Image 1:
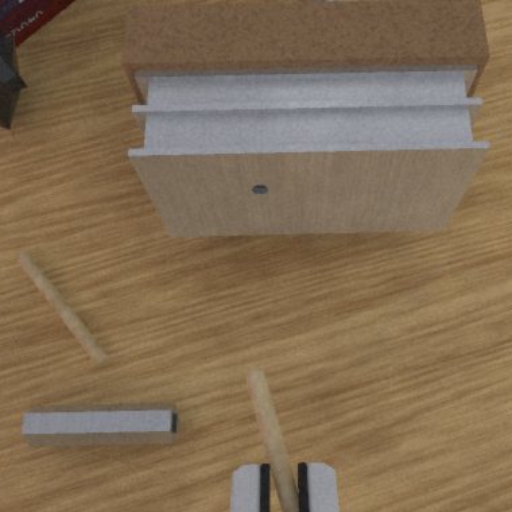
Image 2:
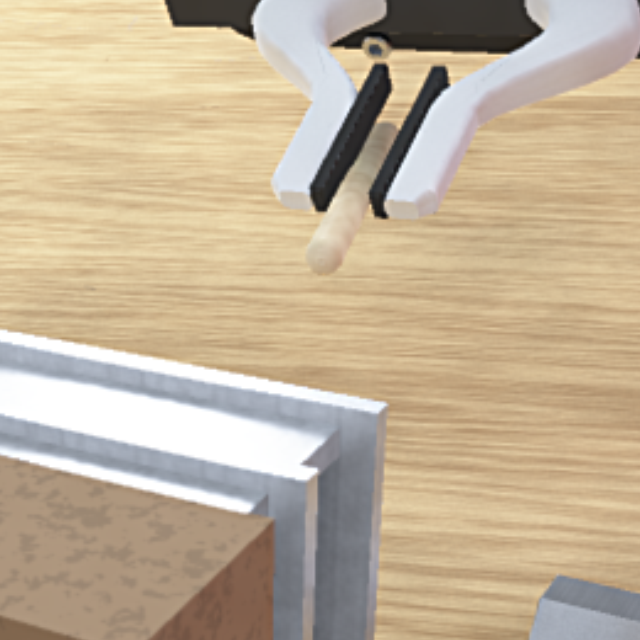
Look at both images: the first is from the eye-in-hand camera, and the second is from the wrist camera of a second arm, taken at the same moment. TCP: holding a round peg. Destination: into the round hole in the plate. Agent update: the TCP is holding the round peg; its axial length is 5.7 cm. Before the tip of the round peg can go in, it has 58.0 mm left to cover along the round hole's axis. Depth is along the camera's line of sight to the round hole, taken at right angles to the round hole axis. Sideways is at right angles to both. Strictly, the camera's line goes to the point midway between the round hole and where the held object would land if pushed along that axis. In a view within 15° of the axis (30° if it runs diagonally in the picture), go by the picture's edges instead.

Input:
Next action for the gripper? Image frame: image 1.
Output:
Swing the round peg's rear end 15° left, pivoting on its tip. Move the round peg 0.002 m right and 0.007 m to the far side. Then slide it straight in.
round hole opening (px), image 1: (260, 189)
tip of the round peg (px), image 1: (252, 368)
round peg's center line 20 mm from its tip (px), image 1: (274, 444)
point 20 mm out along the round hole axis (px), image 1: (260, 248)
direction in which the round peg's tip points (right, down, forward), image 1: [-0.29, -0.92, 0.28]
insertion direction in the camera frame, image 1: [-0.03, -0.95, 0.30]
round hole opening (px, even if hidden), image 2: (75, 503)
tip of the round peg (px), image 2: (321, 261)
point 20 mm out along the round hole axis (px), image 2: (167, 430)
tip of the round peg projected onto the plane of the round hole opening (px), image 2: (82, 442)
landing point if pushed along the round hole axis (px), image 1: (253, 175)
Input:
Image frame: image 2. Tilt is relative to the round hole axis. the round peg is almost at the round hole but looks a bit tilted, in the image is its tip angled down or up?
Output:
its tip is angled down.
